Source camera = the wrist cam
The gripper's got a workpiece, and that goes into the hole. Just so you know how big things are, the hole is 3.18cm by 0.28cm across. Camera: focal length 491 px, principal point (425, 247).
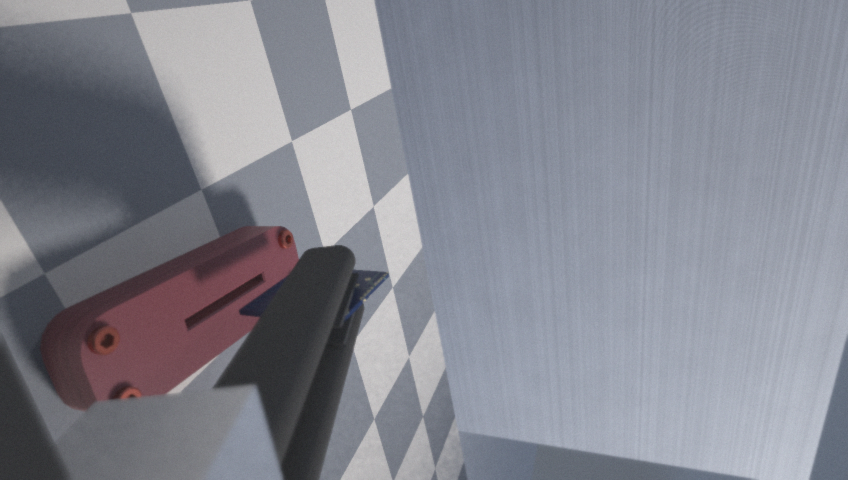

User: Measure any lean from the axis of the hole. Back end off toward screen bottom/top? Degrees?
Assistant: Toward screen bottom, 2°
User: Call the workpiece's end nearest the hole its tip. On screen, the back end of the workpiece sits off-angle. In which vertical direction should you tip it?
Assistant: Up
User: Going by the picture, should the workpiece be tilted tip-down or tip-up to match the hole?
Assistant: tip-down
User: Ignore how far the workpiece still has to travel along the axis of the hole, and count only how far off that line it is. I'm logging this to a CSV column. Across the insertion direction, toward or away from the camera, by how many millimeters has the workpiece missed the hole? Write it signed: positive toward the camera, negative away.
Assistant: -8
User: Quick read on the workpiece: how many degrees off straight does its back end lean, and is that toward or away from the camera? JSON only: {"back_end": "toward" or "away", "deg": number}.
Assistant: {"back_end": "away", "deg": 2}
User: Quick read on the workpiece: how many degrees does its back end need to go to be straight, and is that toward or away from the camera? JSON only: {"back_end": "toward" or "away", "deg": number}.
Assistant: {"back_end": "toward", "deg": 2}
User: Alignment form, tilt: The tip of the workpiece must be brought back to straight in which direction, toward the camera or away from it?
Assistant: The tip must be brought back 2° away from the camera.
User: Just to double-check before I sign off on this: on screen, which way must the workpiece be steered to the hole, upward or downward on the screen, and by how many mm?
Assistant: Downward, 4 mm
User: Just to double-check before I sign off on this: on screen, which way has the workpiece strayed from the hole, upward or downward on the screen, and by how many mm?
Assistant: Upward, 4 mm
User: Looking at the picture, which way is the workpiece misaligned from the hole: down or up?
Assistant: Up
